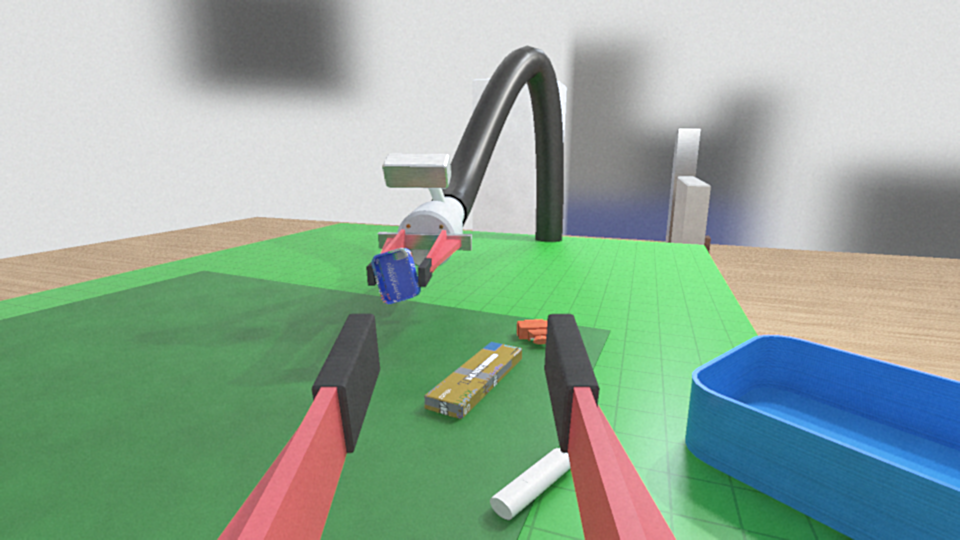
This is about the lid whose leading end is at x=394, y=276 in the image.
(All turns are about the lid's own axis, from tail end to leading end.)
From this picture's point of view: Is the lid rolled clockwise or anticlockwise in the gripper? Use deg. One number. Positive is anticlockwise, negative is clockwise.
17
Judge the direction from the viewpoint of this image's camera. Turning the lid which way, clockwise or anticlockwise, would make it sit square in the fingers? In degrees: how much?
clockwise, 17°
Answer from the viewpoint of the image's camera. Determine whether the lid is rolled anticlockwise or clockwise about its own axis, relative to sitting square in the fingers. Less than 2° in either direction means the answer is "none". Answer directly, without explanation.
anticlockwise
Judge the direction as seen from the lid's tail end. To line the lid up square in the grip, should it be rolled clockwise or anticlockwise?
anticlockwise
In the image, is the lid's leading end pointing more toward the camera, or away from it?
toward
